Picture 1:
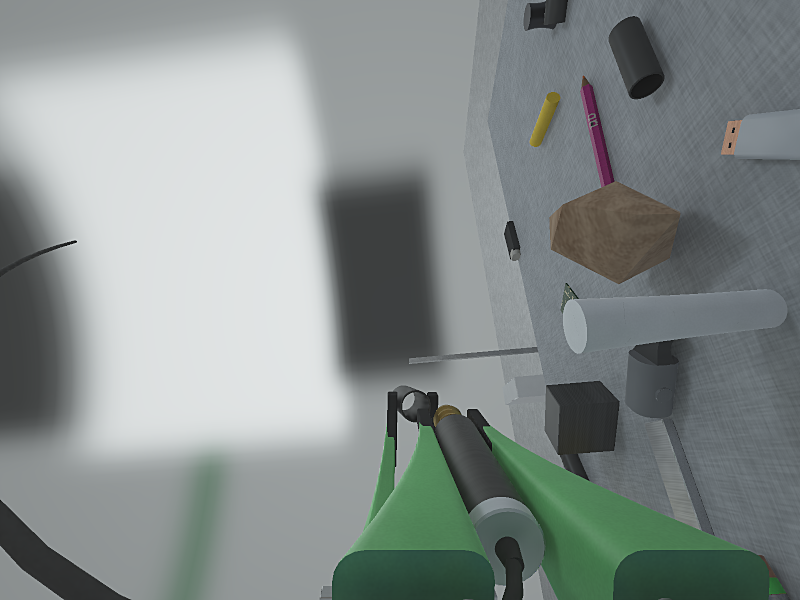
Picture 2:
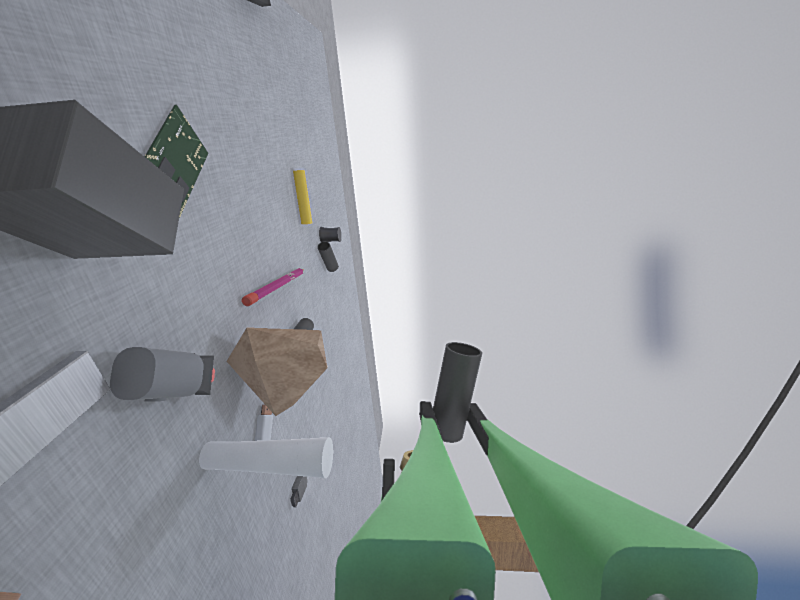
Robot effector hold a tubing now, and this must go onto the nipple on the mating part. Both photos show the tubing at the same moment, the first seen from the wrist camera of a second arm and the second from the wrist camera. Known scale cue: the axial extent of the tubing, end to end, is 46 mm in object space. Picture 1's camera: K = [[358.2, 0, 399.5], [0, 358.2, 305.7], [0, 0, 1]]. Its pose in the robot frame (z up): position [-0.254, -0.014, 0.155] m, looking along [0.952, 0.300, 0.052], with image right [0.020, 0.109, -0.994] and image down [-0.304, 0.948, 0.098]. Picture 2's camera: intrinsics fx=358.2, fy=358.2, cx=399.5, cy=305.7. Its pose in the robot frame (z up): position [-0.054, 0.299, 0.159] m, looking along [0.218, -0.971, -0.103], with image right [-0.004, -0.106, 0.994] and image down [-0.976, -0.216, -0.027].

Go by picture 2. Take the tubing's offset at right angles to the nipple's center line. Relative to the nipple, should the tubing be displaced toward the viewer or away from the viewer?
Toward the viewer
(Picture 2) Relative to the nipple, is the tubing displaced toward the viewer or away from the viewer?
Away from the viewer
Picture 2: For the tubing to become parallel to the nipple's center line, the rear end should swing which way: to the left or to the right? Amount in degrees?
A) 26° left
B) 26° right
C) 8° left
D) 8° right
C
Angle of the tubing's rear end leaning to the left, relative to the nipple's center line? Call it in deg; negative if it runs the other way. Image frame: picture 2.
-8
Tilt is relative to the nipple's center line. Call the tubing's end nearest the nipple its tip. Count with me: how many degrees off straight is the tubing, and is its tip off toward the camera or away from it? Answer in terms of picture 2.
10 degrees, away from the camera.
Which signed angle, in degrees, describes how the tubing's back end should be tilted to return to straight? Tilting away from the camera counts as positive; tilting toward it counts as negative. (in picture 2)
+10°
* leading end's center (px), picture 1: (415, 406)
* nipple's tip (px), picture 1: (446, 415)
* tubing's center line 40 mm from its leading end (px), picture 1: (404, 399)
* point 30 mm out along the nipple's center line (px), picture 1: (438, 399)
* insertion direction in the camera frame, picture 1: [0.03, 0.03, -1.00]
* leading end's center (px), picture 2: (445, 432)
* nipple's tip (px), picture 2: (414, 455)
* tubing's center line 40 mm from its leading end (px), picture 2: (461, 361)
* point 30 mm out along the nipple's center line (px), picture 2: (417, 398)
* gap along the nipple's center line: 0.0123 m
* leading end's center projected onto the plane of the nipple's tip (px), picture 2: (444, 455)
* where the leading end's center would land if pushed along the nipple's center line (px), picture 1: (417, 413)
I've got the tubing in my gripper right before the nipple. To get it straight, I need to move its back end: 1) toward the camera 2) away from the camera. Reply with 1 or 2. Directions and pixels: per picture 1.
1
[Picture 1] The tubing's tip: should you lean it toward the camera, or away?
away
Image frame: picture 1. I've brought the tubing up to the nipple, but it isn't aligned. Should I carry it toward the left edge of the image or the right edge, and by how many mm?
The right edge, 14.2 mm
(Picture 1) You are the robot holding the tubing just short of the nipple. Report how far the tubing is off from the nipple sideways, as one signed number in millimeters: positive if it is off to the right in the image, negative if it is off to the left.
-14.2 mm
